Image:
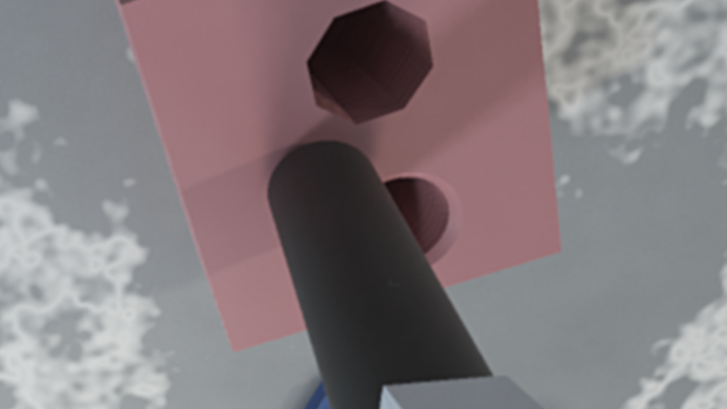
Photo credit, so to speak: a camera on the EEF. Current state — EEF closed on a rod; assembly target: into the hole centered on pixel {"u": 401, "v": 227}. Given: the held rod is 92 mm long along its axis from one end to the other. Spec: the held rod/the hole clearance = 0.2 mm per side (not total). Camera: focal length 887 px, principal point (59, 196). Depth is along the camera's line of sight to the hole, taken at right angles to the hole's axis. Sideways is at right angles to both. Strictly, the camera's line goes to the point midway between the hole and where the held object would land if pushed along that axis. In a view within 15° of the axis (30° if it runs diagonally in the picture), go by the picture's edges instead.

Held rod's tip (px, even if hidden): (319, 185)

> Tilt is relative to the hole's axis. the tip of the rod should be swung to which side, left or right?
left

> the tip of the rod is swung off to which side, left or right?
right
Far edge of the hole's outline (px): (425, 261)
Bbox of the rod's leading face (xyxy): [276, 145, 364, 223]
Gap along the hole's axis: 1.2 mm

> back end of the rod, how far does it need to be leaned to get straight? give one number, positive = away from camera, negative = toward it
+5°

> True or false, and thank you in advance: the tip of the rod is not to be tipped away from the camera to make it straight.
True

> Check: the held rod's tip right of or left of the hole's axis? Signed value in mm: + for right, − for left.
-8.0

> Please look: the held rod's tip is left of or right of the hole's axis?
Left
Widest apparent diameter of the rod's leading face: 89 px
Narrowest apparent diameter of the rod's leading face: 76 px
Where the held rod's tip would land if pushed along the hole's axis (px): (318, 182)

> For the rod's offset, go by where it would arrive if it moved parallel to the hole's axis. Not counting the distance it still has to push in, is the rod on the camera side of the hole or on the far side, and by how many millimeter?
On the camera side, 20.5 mm.

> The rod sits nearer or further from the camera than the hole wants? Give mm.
Nearer, 20.5 mm.
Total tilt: 7°
